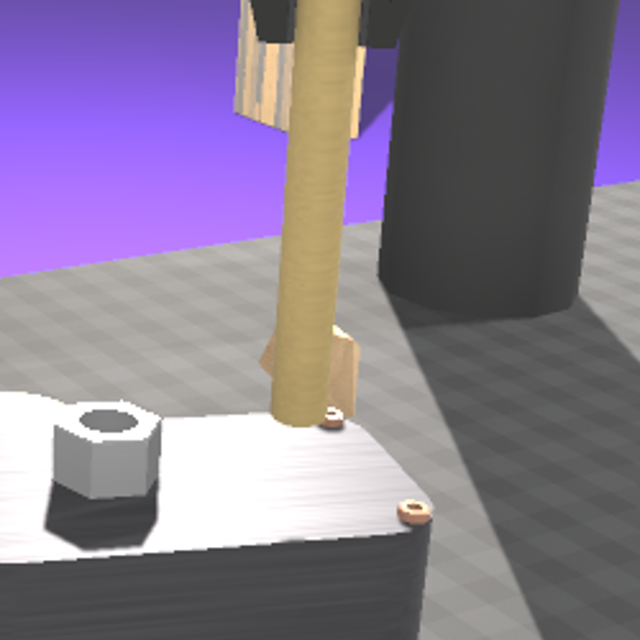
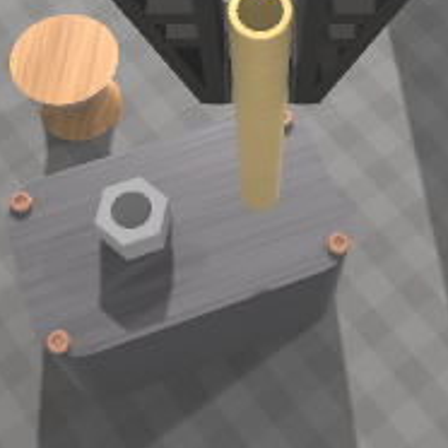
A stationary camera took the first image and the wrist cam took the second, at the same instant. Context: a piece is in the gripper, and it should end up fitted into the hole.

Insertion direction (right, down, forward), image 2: [-0.01, 0.46, 0.89]
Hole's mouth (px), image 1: (108, 420)
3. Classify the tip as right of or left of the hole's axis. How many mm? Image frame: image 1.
Right, 32.5 mm
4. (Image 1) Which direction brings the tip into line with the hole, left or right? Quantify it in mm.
Left, 32.5 mm
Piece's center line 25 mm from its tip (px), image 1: (308, 283)
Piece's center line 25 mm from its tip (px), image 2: (260, 159)
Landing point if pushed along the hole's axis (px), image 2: (260, 196)
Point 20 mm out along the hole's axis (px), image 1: (113, 312)
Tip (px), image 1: (298, 412)
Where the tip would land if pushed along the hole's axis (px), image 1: (297, 427)
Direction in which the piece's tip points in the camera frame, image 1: [0.00, 0.88, 0.47]
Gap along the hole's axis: 2.8 mm
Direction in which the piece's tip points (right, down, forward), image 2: [0.00, 0.33, 0.94]
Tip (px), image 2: (260, 191)
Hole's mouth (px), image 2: (131, 209)
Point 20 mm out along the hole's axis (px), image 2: (120, 175)
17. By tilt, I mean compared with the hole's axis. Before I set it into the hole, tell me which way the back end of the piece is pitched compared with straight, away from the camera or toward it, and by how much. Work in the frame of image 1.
Toward the camera by 8°
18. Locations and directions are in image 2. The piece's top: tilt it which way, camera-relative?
Away from the camera.
